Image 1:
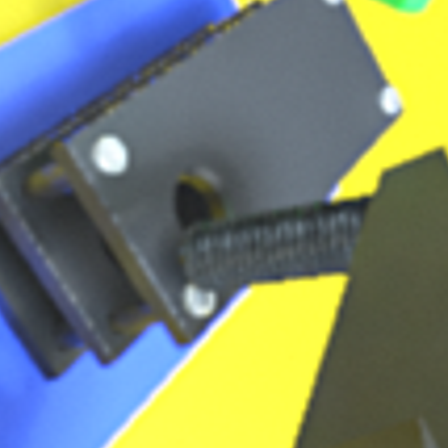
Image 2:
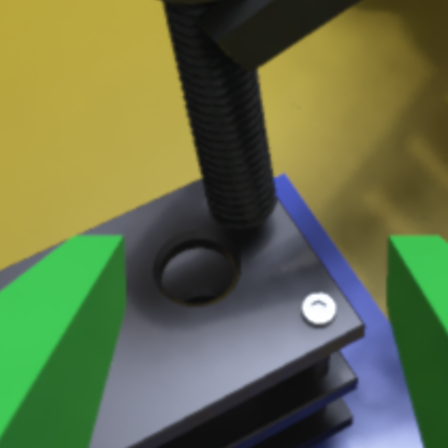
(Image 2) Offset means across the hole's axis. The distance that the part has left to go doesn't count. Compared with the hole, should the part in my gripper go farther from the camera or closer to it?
It should go closer to the camera.

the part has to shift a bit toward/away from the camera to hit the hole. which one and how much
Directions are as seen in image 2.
toward, 9 mm

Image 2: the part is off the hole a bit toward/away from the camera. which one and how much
away, 9 mm

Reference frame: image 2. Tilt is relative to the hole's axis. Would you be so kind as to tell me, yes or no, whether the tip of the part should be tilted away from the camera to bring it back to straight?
Yes

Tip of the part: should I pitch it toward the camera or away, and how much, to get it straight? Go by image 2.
Away, 7°

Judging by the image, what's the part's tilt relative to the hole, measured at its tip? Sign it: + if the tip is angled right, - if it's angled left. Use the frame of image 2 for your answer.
5°

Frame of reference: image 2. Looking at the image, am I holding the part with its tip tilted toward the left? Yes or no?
No

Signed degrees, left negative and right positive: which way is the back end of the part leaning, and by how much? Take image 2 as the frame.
-5°

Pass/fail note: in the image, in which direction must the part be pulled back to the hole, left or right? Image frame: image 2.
Left

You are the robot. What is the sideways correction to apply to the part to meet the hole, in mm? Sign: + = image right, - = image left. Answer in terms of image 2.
-8 mm
